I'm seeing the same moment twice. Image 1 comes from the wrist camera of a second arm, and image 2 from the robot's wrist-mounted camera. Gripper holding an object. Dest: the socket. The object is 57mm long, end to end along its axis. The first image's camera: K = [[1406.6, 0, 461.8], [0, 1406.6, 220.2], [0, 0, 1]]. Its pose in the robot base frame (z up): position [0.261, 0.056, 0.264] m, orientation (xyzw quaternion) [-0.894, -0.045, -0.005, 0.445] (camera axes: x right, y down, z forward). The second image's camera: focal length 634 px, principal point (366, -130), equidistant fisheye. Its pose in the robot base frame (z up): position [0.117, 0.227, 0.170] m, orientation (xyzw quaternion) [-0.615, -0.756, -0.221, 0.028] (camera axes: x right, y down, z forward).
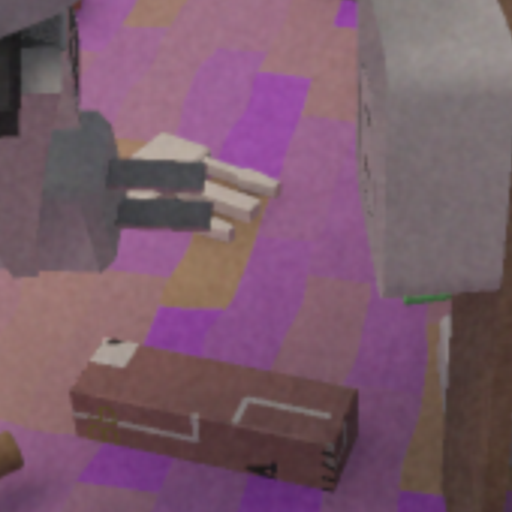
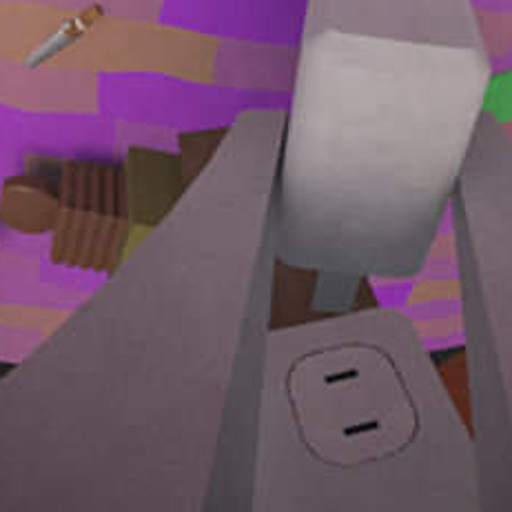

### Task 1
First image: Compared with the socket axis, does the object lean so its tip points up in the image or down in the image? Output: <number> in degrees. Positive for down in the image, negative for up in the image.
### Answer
6.0

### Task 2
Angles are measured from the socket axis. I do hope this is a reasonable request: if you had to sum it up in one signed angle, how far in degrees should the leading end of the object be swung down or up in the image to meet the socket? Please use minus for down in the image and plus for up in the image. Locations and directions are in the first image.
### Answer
+6.0°

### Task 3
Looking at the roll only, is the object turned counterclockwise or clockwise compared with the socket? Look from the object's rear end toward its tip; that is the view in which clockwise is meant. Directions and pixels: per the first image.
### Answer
clockwise

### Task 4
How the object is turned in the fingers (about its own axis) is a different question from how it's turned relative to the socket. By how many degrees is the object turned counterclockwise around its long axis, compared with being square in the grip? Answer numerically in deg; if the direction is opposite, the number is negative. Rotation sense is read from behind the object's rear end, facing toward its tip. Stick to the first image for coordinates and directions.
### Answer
0.2

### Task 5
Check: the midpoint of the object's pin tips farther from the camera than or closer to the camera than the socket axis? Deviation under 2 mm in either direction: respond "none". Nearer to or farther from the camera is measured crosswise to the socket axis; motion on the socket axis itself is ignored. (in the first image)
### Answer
farther

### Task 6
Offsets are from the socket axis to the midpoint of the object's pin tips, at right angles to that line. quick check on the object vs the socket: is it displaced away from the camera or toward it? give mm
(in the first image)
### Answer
away from the camera, 7 mm

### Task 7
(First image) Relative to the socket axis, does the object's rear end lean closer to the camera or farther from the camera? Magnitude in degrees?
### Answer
7.6 degrees farther

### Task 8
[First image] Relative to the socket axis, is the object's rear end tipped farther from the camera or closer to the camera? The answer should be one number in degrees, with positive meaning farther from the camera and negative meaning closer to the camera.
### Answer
7.6

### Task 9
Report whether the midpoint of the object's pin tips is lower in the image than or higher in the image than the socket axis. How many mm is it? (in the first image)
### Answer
9 mm lower

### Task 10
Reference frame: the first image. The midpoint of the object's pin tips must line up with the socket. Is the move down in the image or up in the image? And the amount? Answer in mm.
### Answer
9 mm up

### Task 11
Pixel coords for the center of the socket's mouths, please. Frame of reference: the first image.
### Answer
(367, 141)

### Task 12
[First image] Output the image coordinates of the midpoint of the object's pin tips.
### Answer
(208, 197)

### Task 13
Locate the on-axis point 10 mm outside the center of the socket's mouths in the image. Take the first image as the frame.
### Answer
(313, 144)

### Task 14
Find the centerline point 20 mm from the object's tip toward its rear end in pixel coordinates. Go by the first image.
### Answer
(101, 193)

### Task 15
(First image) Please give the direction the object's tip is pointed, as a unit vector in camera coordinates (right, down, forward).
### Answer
[1.00, 0.04, 0.04]

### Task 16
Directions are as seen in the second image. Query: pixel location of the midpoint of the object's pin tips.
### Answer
(331, 280)

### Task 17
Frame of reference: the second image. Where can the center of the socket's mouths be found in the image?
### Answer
(350, 402)

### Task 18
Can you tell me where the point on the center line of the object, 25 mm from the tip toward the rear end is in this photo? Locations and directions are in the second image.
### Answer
(355, 182)

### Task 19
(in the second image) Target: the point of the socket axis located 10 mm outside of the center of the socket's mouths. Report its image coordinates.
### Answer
(350, 381)

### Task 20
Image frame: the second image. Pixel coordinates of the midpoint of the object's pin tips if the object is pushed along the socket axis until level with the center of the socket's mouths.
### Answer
(336, 357)

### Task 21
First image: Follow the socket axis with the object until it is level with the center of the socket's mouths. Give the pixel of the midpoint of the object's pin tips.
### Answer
(366, 187)
